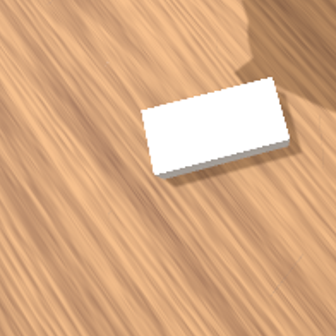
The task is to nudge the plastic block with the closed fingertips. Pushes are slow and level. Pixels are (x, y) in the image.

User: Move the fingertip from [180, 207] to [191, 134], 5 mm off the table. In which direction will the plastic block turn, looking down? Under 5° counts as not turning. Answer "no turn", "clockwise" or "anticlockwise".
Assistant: clockwise

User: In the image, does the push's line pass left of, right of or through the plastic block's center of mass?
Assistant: Left of it

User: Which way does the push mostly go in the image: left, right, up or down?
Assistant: up
